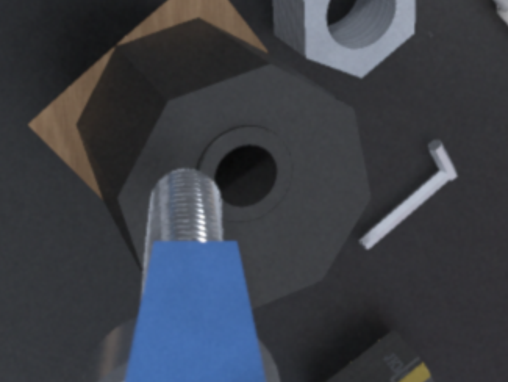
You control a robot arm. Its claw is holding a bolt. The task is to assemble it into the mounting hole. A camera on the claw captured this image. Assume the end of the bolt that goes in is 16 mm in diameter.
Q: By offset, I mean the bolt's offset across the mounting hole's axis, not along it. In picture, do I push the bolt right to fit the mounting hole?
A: Yes
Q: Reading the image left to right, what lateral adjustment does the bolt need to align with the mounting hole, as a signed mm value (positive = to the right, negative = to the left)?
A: +18.0 mm
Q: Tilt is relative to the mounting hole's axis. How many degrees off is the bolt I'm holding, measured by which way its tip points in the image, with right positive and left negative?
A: 17°
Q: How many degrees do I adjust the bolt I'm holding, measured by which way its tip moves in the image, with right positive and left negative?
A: -17°
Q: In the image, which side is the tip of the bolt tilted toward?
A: Right
